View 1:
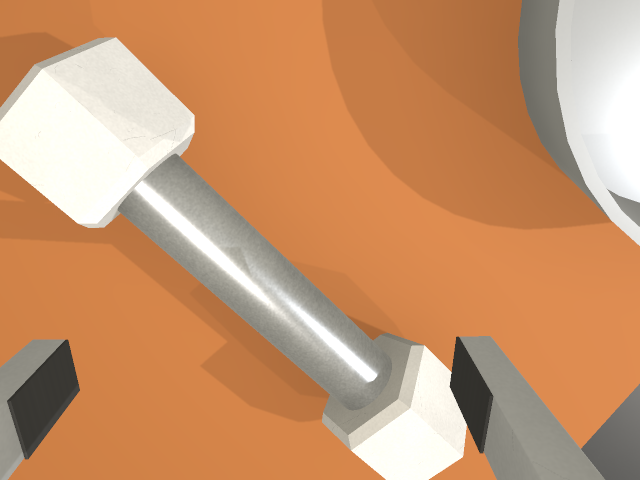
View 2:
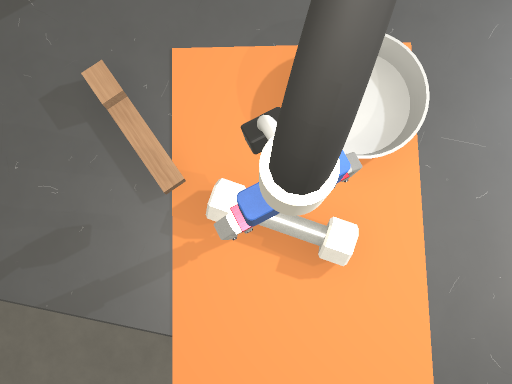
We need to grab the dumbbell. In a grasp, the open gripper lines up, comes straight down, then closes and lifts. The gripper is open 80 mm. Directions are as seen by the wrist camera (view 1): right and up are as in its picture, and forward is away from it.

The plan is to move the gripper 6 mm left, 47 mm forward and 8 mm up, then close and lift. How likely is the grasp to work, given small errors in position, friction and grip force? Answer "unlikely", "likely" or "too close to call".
unlikely
